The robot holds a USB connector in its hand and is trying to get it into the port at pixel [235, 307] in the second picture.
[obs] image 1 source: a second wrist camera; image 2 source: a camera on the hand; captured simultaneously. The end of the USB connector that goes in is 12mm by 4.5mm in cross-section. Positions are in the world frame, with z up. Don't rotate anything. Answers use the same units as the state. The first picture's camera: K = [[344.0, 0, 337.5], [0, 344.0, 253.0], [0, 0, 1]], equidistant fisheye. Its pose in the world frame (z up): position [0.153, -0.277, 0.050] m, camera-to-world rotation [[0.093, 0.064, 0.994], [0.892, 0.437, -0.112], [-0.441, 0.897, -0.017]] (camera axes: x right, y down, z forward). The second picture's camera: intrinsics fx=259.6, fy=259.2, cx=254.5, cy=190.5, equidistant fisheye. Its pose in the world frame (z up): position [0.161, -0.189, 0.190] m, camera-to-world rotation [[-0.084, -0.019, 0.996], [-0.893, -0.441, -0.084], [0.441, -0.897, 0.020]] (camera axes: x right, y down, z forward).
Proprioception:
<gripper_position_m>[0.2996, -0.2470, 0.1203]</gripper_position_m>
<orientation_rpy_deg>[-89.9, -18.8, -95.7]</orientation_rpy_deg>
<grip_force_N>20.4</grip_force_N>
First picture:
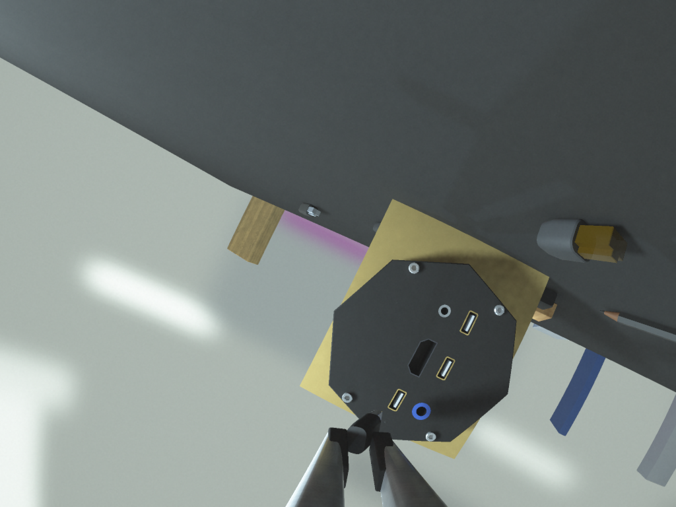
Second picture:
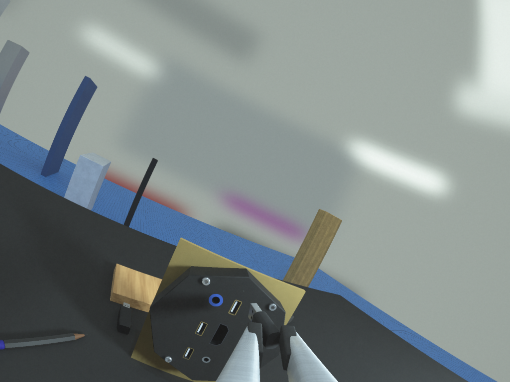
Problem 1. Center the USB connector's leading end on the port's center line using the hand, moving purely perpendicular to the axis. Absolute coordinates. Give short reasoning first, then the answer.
Now at [0.2996, -0.2470, 0.1203]
Move by [-0.0005, 0.0068, -0.0104]
x: 0.2996 - 0.0005 = 0.2991
y: -0.2470 + 0.0068 = -0.2402
z: 0.1203 - 0.0104 = 0.1099
Answer: [0.2991, -0.2402, 0.1099]
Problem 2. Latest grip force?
20.4 N
